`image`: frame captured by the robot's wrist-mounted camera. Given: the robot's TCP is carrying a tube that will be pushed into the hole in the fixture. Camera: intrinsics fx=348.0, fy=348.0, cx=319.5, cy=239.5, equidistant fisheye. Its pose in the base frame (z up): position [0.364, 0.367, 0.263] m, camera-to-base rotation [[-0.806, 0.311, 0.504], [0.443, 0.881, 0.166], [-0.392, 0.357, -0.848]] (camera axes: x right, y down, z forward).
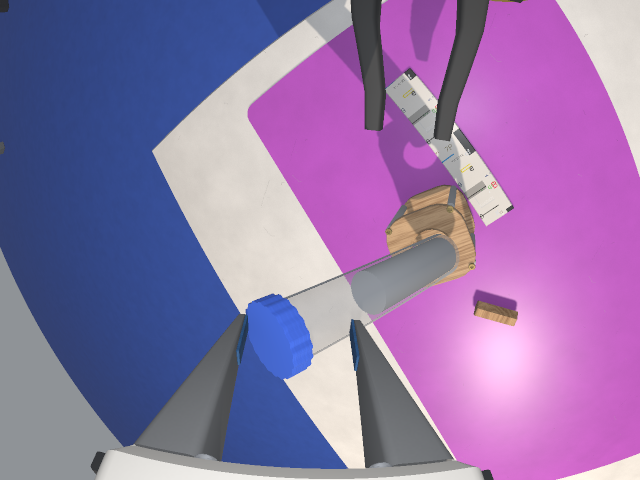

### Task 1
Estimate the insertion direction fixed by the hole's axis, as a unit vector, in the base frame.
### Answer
[0.00, 0.00, -1.00]

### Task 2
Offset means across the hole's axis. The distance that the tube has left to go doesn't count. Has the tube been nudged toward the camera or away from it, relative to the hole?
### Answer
Toward it

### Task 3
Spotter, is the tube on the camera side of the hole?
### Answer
Yes

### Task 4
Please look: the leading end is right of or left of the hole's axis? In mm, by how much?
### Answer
Right, 6 mm

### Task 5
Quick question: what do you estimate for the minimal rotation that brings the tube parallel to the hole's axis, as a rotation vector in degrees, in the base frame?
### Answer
[-14, -22, 0]

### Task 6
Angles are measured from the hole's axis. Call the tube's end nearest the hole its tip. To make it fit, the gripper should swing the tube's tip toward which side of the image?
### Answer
Left

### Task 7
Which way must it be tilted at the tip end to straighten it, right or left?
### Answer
left

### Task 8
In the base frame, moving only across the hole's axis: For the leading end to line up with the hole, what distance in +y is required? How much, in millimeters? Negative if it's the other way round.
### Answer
-1

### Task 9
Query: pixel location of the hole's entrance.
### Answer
x=432, y=250

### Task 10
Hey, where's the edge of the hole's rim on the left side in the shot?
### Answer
x=412, y=245

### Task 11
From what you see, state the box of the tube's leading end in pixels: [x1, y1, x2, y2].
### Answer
[426, 235, 458, 272]

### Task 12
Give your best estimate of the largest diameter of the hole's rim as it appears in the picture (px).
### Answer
40 px

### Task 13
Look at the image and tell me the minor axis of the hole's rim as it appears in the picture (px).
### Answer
38 px

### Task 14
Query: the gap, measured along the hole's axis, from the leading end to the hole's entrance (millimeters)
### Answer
11 mm

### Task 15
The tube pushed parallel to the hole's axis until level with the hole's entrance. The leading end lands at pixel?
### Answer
x=443, y=247

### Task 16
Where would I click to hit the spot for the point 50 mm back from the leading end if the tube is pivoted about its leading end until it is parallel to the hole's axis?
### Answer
x=432, y=296

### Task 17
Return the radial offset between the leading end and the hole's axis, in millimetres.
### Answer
7 mm
